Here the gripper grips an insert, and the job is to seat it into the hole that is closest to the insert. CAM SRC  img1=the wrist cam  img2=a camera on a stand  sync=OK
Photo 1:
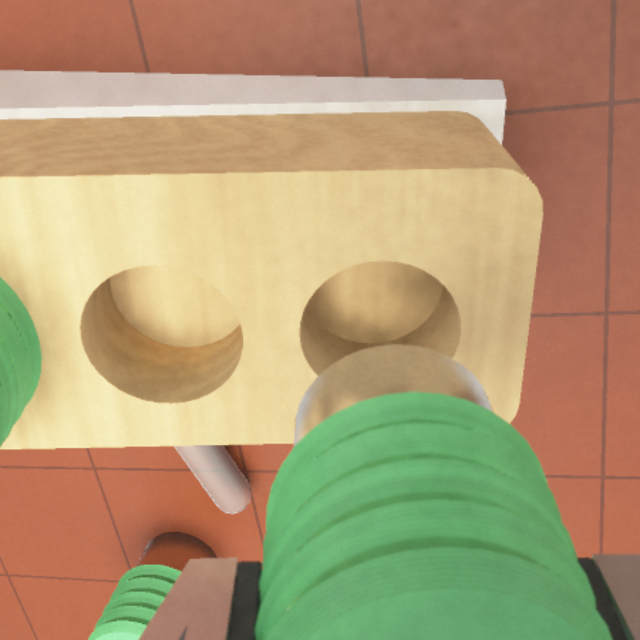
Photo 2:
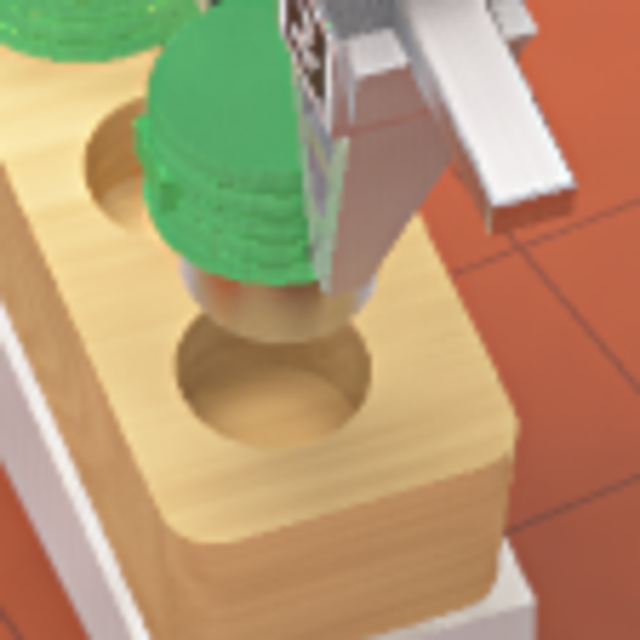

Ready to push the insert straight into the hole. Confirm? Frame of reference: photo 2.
Yes. It's lined up and straight, so slide it straight in.
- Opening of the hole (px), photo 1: (380, 333)
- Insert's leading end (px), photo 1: (392, 422)
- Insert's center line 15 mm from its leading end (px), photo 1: (405, 513)
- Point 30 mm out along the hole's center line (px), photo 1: (400, 471)
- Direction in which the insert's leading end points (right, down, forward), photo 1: [-0.01, -0.43, 0.90]
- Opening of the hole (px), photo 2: (273, 367)
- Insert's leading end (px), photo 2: (279, 266)
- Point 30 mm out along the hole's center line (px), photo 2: (281, 225)
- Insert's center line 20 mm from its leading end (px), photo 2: (284, 167)
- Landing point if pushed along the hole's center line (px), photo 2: (273, 367)
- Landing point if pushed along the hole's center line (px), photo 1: (379, 333)
